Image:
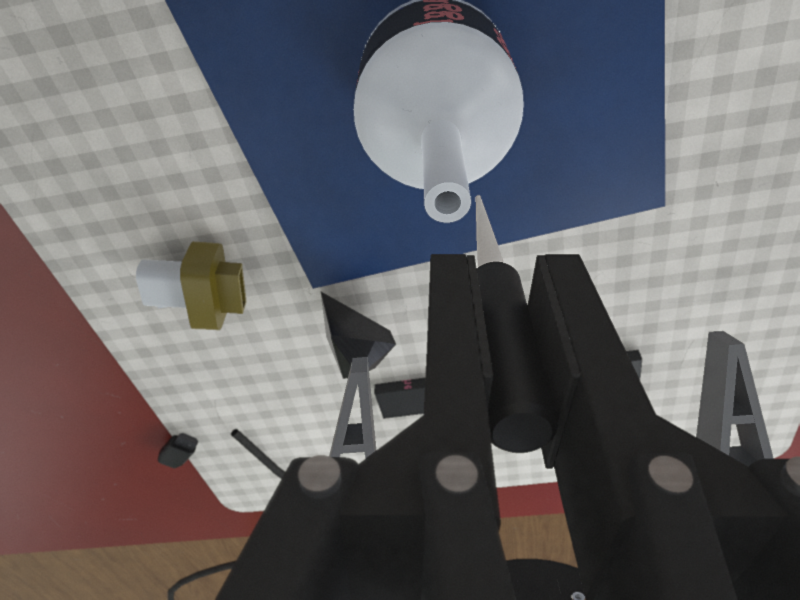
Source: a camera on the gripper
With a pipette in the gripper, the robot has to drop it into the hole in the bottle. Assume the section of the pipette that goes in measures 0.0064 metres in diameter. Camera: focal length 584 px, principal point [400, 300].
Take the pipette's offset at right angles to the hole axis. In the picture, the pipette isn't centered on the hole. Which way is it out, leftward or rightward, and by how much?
Rightward, 8.2 mm
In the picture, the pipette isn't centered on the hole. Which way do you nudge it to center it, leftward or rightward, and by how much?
Leftward, 8.2 mm
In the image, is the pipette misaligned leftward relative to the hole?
No
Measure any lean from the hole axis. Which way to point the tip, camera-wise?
Toward the camera.
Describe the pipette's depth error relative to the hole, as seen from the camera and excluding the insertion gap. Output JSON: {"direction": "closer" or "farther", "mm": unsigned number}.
{"direction": "closer", "mm": 6.7}
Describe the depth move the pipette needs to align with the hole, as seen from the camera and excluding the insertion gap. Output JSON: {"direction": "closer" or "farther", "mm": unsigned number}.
{"direction": "farther", "mm": 6.7}
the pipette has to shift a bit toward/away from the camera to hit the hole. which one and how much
away, 6.7 mm
